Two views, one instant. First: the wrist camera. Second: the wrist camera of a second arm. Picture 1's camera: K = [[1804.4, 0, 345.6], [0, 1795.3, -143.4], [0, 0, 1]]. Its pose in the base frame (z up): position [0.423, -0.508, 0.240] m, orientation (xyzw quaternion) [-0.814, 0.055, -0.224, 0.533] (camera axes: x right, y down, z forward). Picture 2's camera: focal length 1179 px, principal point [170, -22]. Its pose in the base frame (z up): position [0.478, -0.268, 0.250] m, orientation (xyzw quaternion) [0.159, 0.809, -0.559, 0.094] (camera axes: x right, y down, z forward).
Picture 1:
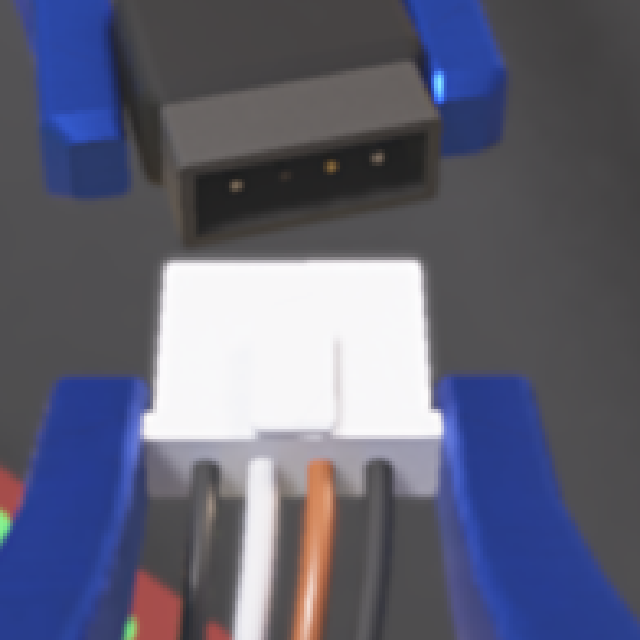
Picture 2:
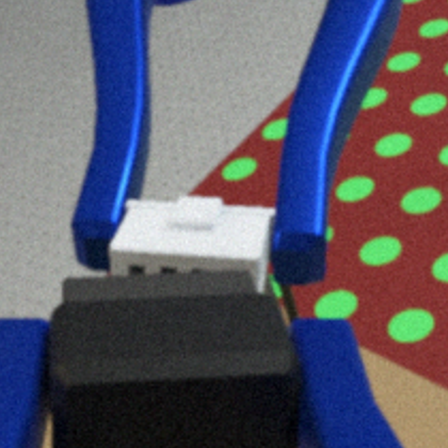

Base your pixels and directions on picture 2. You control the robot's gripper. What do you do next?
Tilt the held connector's back end 14° left and 4° toward the camera, pivoting on its leading end. Shift the held connector 4.3 mm left and 1.5 mm toward the camera. Then slide it straight in.
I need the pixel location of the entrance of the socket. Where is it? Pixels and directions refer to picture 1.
[312, 183]
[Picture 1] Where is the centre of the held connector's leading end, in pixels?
[293, 289]
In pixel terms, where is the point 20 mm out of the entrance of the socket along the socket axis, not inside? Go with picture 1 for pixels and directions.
[381, 364]
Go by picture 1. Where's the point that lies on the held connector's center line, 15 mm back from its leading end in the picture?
[292, 448]
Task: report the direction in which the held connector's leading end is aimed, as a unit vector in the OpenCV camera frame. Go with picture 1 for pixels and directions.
[-0.02, -0.59, 0.81]
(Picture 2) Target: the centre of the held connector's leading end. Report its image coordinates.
[184, 276]
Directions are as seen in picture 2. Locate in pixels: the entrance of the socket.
[157, 311]
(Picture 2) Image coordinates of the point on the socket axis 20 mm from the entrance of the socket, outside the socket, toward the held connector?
[144, 243]
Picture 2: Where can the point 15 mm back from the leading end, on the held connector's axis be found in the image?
[199, 232]
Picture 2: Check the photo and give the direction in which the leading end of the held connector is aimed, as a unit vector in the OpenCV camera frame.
[-0.16, 0.17, -0.97]
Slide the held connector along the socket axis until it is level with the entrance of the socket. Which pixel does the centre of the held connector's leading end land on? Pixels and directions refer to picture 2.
[193, 314]
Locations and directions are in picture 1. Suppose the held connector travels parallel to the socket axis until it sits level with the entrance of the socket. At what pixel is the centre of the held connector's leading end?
[261, 199]
